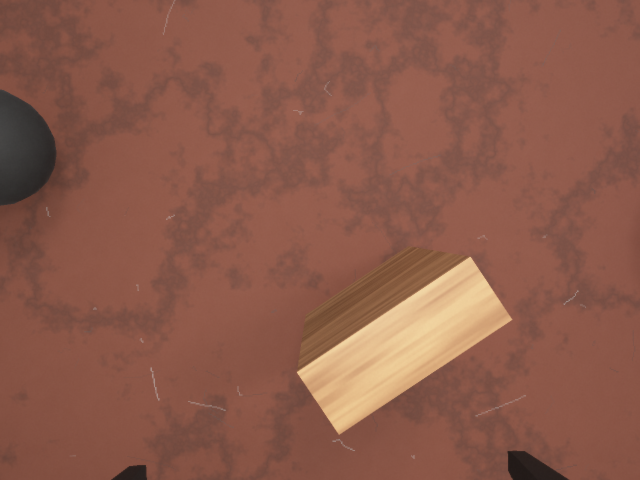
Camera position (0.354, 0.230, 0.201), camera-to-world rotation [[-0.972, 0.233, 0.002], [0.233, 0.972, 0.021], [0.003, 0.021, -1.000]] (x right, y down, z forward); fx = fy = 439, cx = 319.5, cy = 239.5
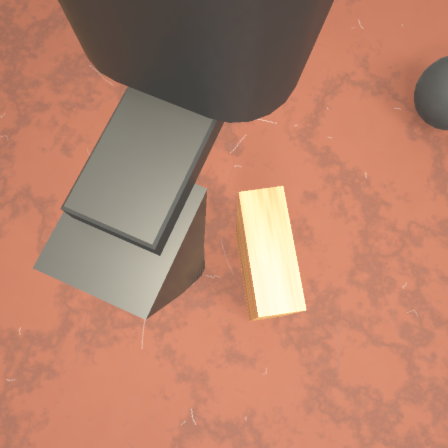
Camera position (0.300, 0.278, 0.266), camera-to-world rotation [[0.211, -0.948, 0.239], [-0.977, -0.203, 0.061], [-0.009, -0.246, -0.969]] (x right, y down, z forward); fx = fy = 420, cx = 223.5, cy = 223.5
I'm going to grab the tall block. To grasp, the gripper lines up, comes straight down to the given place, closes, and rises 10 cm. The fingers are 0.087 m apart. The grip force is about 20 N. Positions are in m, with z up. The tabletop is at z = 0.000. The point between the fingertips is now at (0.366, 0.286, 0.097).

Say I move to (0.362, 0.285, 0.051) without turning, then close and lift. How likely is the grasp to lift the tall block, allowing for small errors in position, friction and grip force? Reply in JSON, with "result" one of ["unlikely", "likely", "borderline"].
{"result": "unlikely"}

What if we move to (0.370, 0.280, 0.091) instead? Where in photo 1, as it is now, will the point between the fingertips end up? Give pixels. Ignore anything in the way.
(302, 435)

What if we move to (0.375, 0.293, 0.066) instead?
(301, 442)

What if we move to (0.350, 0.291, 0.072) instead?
(381, 424)

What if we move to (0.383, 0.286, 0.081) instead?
(264, 452)

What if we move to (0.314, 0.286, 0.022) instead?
(445, 340)

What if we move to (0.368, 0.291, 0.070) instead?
(322, 437)
